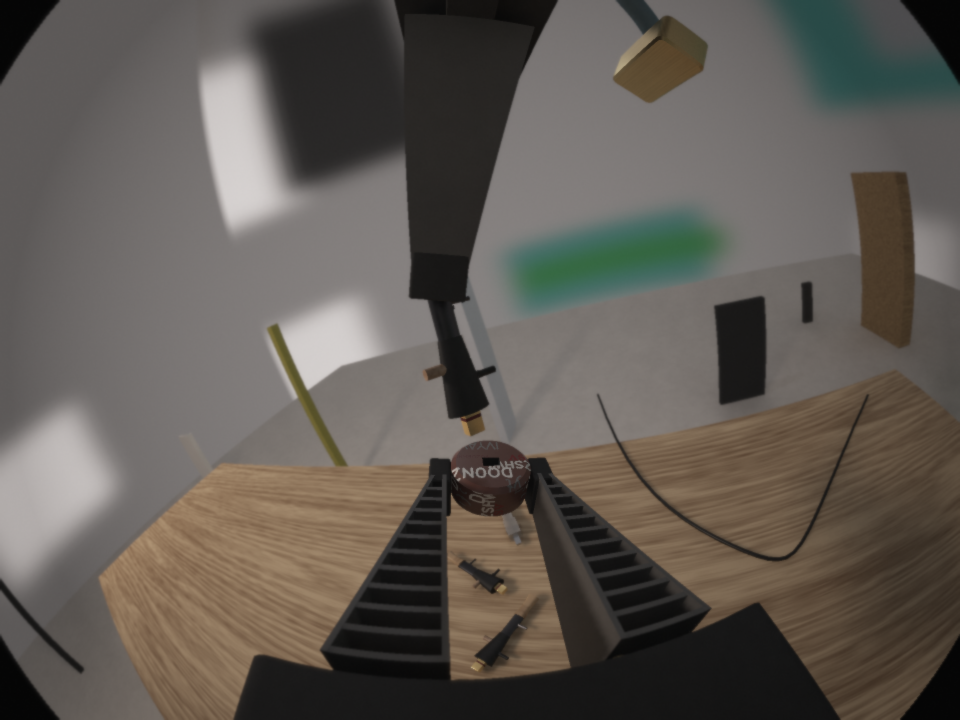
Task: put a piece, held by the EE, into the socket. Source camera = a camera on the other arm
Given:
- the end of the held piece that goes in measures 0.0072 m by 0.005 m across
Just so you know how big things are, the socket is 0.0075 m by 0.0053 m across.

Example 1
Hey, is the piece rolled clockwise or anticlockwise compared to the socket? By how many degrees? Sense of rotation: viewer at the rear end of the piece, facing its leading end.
anticlockwise, 28°

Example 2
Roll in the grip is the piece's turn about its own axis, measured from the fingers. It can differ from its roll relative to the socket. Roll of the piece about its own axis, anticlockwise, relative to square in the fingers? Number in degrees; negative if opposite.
+29

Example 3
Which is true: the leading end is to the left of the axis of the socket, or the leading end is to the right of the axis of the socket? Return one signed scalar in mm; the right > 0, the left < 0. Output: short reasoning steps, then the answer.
Leading end at (475, 432), socket at (491, 461)
Gap along the axis ≈ 13.8 mm
Pushed straight in, it lands at (473, 457)
Its miss has a component of 18.1 px to the left
Scale that way ≈ 2.33 px/mm
Offset = 18.1 / 2.33 = 7.8 mm
Final answer: -7.8

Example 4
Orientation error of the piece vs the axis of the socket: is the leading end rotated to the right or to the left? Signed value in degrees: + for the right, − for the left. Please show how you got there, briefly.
Leading end at (475, 432)
50 mm back along its center line: (442, 312)
If it were straight, that would be at (483, 314)
The difference has a component of 44.8 px to the left
At about 2.72 px/mm, that's 44.8 / 2.72 = 16.5 mm
Its rear end leans asin(16.5 / 50) = 19° that way, so its leading end points to the right
Final answer: +19

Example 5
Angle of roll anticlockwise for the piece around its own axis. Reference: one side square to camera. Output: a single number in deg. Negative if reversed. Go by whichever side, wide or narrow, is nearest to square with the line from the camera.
+25

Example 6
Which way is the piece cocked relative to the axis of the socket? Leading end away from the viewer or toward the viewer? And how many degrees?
toward, 16°

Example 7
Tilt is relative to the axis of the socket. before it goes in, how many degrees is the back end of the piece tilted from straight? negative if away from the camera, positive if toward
-16°

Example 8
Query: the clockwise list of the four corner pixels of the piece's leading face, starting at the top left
(464, 434), (479, 428), (485, 430), (470, 436)

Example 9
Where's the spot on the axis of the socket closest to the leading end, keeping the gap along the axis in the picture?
(494, 436)
